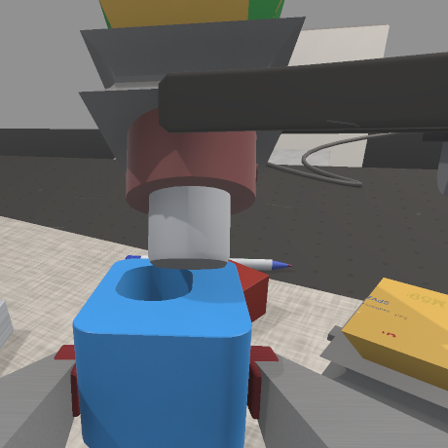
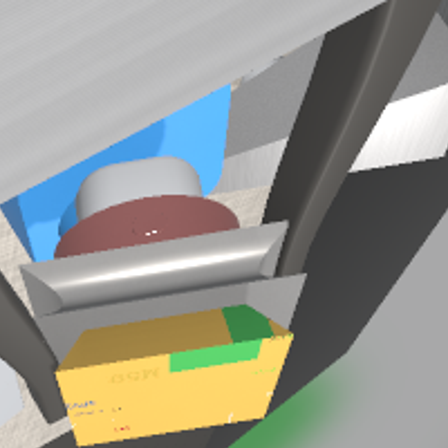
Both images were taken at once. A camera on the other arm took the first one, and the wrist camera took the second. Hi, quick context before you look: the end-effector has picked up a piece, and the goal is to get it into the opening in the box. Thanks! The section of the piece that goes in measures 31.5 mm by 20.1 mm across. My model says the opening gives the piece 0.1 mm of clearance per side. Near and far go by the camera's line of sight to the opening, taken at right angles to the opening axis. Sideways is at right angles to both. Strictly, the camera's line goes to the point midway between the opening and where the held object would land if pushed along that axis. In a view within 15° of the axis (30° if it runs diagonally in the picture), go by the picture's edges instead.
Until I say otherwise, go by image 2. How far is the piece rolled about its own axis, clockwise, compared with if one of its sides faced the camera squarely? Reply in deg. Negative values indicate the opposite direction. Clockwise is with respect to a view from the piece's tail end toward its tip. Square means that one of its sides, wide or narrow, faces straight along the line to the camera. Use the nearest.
5
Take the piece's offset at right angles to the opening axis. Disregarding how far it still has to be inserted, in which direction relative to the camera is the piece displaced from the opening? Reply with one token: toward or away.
toward
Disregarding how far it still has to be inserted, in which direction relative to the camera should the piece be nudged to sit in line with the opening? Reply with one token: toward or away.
away
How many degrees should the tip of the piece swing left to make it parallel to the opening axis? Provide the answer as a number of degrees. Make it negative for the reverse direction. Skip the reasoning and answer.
20
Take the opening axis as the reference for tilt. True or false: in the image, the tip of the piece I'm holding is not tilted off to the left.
True
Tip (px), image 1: x=188, y=264
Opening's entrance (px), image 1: x=155, y=280
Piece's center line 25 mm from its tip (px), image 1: x=190, y=169
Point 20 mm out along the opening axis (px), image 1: x=154, y=208
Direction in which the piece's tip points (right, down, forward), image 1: [-0.02, 1.00, -0.03]
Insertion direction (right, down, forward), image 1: [0.02, 0.94, 0.33]
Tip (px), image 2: x=136, y=190
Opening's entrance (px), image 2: x=111, y=207
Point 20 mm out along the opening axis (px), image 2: x=149, y=264
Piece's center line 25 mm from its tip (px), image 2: x=151, y=278
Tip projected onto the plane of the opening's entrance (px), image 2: x=124, y=172
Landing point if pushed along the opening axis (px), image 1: x=188, y=286
